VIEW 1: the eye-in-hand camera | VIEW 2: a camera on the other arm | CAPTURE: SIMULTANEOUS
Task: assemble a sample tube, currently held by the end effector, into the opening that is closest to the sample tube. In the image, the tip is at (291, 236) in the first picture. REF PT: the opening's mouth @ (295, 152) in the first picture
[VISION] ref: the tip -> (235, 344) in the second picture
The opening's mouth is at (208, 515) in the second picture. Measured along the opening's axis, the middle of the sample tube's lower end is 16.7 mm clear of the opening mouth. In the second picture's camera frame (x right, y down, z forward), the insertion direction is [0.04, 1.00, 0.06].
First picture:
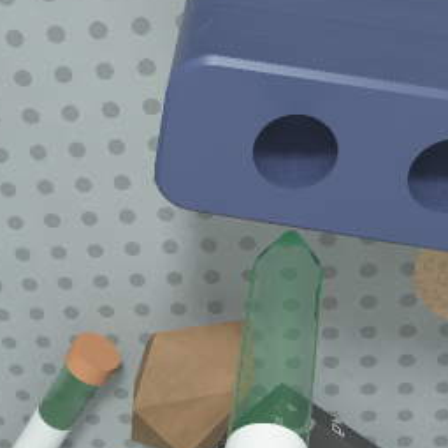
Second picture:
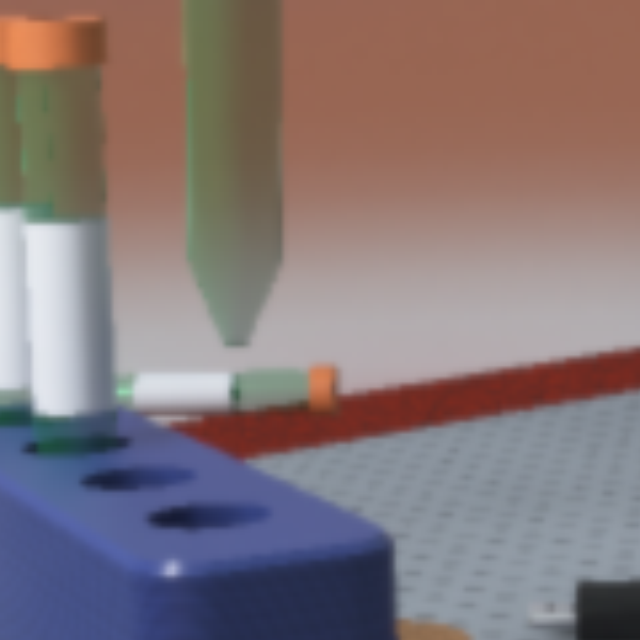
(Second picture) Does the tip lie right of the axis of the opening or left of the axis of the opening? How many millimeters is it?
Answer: right, 3 mm

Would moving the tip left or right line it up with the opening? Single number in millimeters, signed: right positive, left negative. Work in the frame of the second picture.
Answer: -3

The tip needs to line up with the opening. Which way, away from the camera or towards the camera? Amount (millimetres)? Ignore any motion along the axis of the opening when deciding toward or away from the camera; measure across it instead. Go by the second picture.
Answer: towards, 2 mm

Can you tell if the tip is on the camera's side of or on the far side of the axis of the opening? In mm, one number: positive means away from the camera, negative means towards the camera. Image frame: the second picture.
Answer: 2

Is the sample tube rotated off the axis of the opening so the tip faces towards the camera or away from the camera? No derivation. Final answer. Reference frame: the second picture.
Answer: away

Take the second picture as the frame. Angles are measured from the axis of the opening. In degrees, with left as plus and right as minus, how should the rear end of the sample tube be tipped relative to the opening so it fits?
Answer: +2°
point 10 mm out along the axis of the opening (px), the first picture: (293, 187)
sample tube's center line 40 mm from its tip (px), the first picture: (268, 431)
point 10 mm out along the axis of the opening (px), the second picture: (204, 416)
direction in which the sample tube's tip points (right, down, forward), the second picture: [0.00, 1.00, 0.09]
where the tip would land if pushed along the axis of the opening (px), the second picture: (243, 510)
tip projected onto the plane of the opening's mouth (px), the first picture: (294, 175)

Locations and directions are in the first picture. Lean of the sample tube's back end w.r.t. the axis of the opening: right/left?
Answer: left
